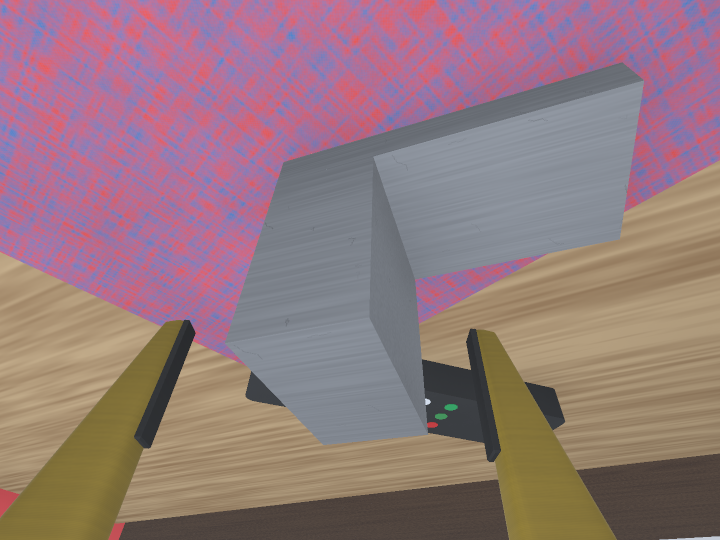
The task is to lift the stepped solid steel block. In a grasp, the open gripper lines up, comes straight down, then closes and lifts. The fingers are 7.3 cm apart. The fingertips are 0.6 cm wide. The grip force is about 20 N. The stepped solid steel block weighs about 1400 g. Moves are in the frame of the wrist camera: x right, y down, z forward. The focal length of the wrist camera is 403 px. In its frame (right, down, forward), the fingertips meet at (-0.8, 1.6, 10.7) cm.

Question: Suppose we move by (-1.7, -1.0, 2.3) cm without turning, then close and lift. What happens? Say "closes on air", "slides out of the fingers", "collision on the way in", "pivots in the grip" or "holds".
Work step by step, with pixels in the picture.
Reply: Open fingertips: (169, 285) and (394, 291)
Their height above the table: 3.5 cm
Way in: a finger hits the stepped solid steel block at (399, 407).
Answer: collision on the way in

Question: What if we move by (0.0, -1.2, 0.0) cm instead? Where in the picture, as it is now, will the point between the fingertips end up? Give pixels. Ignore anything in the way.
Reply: (329, 285)

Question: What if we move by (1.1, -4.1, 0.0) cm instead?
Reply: (370, 175)
